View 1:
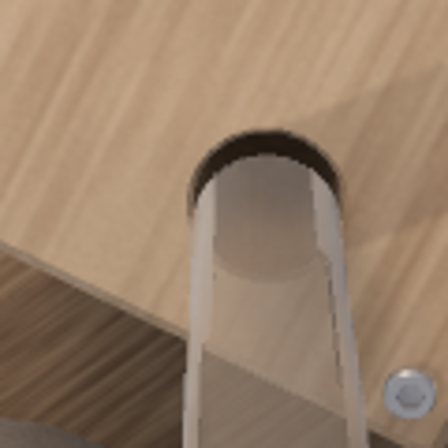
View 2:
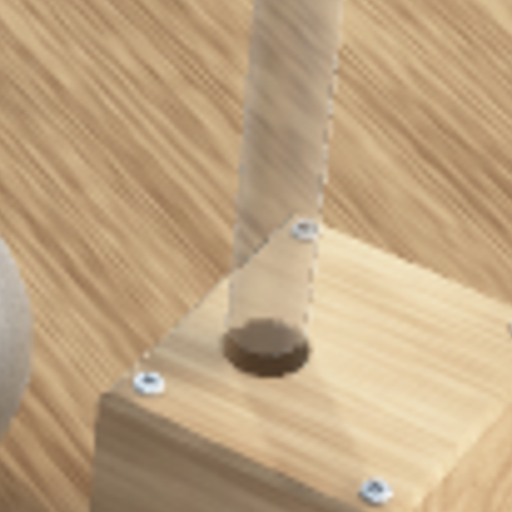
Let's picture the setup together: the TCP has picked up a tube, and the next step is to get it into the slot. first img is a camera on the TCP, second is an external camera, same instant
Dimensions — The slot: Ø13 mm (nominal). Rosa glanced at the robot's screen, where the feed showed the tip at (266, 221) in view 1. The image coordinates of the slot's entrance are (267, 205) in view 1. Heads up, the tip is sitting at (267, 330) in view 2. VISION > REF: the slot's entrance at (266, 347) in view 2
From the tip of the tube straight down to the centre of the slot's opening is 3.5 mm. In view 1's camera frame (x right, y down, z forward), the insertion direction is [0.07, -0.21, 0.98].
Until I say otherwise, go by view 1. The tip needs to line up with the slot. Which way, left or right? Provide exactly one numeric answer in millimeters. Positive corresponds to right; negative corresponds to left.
0
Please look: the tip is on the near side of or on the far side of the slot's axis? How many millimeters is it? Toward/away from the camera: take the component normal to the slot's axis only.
0 mm
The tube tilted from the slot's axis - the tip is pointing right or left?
left
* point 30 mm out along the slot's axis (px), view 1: (258, 344)
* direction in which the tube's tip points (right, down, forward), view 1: [0.04, -0.21, 0.98]
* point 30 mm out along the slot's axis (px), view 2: (282, 193)
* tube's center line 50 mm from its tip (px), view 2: (292, 69)
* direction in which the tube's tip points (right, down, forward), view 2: [0.01, 0.70, 0.71]
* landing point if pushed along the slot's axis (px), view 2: (265, 347)
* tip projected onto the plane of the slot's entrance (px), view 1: (267, 207)
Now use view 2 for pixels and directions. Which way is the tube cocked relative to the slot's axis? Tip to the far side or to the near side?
far side
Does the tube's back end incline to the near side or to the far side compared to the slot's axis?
near side
